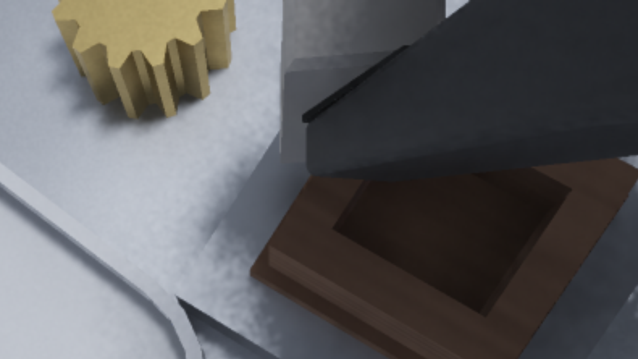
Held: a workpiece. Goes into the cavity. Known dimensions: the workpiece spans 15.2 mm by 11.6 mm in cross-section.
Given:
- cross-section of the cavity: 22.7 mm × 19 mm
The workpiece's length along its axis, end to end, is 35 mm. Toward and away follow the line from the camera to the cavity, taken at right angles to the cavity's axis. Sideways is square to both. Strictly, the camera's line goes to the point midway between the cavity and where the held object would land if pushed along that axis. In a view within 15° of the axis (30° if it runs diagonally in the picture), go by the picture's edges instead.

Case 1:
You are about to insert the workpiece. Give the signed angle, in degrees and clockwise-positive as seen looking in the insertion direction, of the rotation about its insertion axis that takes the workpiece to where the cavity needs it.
+32.8°
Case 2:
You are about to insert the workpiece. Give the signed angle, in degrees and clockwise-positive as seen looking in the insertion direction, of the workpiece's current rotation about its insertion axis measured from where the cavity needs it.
-32.8°
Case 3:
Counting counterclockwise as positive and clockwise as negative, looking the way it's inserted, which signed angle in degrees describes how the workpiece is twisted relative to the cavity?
32.8°
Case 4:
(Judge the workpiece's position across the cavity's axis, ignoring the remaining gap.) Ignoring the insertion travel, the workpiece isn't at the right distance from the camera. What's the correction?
Bring it closer to the camera.
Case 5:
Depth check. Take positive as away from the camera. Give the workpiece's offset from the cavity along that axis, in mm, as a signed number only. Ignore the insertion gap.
+6.7
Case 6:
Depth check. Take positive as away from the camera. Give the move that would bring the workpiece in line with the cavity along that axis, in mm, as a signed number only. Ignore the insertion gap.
-6.7
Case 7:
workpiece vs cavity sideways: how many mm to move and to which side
17.5 mm, right
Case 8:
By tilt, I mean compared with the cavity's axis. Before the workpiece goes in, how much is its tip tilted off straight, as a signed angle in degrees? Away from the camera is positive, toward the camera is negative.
+1.5°
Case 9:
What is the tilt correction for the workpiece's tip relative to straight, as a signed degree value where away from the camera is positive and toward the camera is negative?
-1.5°
